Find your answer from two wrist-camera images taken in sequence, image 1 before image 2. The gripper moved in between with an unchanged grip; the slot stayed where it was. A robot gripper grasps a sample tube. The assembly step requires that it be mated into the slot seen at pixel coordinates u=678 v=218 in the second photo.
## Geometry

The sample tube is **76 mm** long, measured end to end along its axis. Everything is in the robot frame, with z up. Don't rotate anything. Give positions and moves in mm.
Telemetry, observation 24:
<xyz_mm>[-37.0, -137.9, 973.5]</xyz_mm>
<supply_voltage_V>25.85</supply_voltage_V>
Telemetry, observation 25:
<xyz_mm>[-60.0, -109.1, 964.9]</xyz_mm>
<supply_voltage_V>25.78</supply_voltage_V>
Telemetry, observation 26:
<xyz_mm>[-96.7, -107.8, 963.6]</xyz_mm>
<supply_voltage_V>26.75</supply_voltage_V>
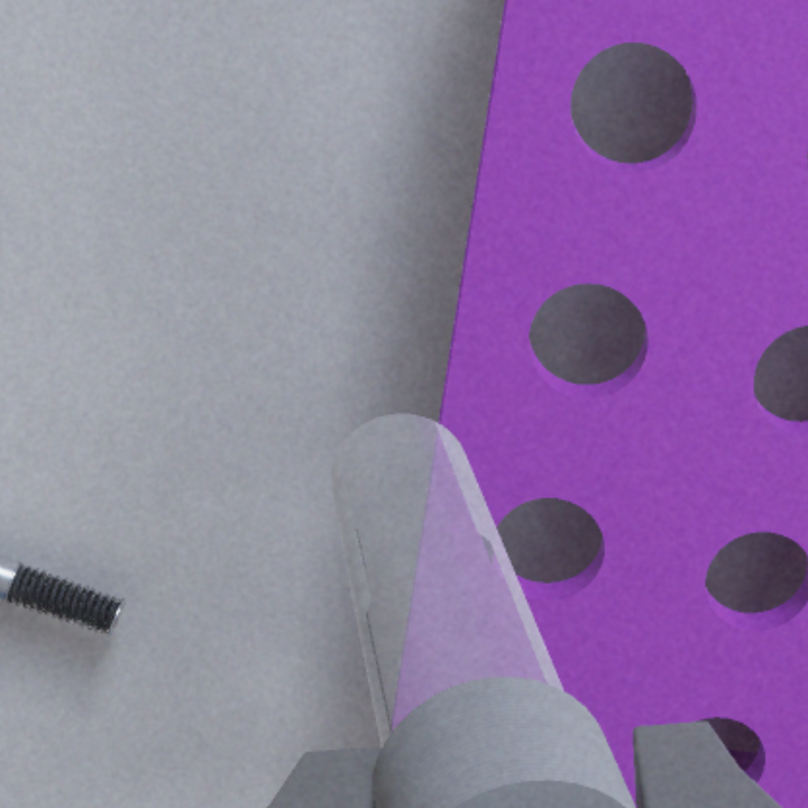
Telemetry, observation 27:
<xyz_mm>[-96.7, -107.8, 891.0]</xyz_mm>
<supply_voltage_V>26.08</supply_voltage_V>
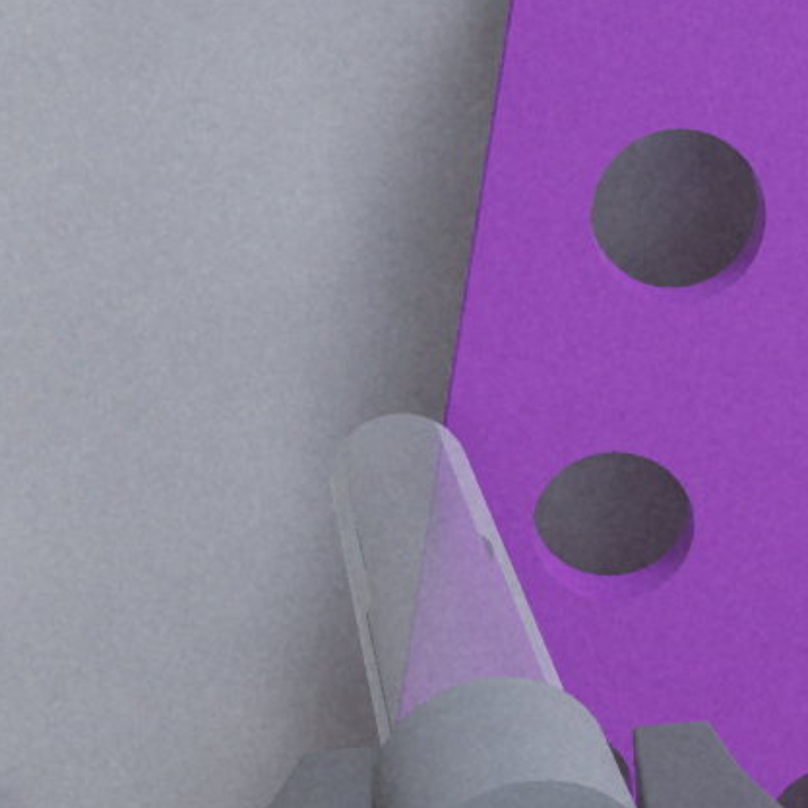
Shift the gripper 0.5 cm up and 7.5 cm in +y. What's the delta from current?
[0.0, 75.0, 5.0]
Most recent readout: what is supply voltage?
26.08 V
